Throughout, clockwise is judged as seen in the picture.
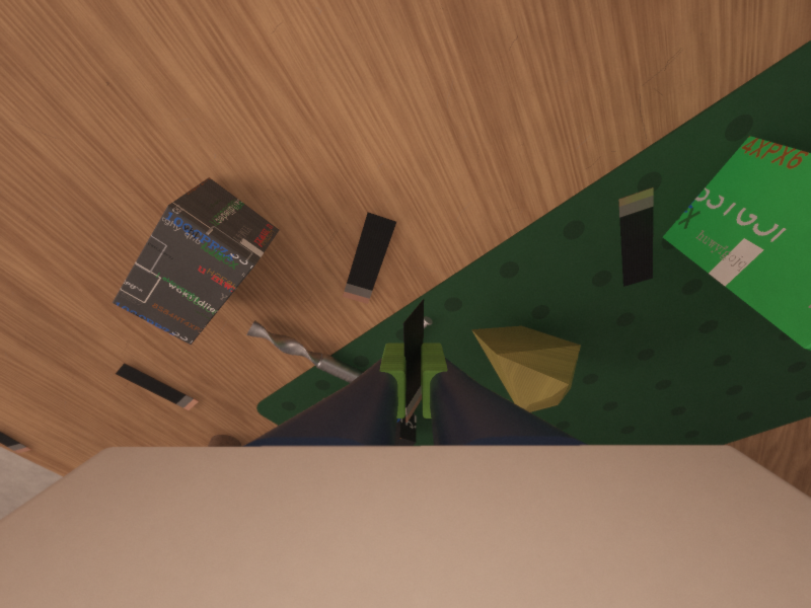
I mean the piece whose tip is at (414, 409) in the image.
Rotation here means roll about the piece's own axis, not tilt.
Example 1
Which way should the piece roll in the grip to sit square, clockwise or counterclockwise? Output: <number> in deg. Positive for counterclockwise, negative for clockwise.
27.3
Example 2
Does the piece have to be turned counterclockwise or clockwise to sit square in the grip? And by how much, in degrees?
counterclockwise, 27.3°
